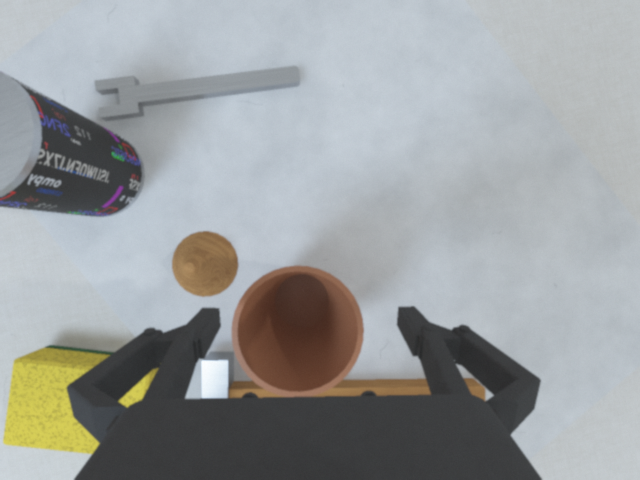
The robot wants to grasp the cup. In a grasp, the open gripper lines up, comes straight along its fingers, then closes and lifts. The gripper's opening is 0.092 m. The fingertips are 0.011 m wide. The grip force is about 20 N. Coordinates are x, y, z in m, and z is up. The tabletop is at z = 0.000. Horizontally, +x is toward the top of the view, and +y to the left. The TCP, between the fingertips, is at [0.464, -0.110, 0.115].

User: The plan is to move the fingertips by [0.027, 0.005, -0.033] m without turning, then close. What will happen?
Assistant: It slips out as the fingers close.

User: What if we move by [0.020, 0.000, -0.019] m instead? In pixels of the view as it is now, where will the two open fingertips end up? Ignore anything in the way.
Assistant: [230, 274] and [388, 274]

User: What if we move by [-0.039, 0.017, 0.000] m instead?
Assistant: [187, 393] and [365, 390]

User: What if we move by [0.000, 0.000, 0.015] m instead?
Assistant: [211, 324] and [405, 323]

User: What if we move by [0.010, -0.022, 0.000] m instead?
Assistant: [263, 296] and [438, 295]

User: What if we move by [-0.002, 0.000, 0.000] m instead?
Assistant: [220, 320] and [397, 319]

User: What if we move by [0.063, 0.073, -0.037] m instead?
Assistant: [119, 202] and [267, 202]

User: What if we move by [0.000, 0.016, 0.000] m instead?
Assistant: [188, 317] and [366, 315]
